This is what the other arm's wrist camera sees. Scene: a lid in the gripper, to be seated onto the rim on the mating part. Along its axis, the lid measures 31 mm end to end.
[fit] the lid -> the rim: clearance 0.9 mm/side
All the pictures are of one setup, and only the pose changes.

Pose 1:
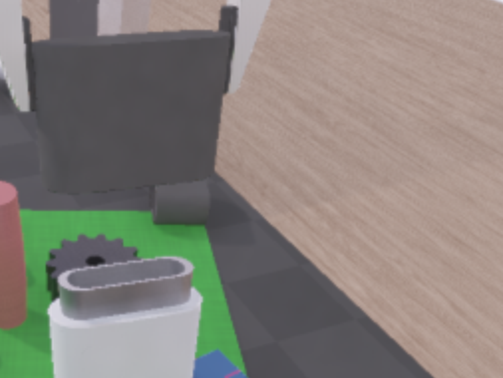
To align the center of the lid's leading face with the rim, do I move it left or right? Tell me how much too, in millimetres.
0.0 mm
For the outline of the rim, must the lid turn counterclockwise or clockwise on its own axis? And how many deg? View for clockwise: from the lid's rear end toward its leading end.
0°
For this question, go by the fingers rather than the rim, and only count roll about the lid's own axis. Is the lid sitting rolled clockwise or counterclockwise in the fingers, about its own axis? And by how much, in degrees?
0°
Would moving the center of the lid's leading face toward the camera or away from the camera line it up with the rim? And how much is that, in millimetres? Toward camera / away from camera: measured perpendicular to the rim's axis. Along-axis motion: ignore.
0.0 mm
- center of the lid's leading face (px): (128, 176)
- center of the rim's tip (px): (126, 272)

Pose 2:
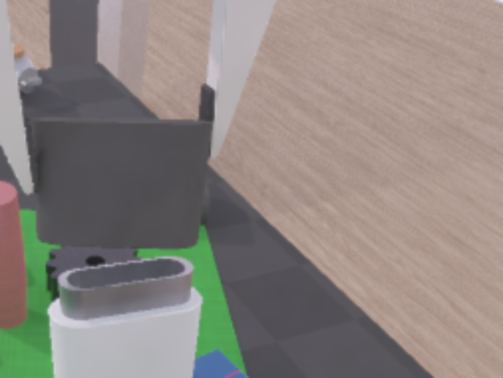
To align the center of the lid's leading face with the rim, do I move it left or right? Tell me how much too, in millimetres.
right, 3.1 mm
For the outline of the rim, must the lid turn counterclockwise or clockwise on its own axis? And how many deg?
counterclockwise, 19°
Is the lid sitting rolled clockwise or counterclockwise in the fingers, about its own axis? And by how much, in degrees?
clockwise, 18°
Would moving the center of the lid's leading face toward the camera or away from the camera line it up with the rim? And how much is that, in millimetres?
toward, 2.7 mm
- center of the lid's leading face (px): (116, 239)
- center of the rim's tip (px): (126, 272)
